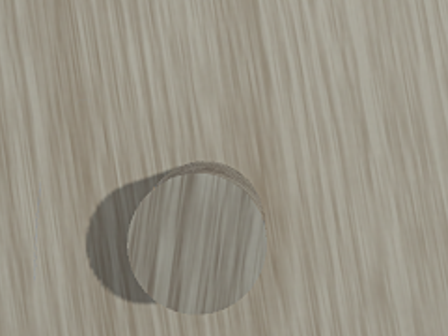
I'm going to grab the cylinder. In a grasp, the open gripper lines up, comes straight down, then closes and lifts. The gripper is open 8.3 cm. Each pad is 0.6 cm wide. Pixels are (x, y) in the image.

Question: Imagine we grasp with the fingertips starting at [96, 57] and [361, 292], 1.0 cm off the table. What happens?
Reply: It slips out as the fingers close.
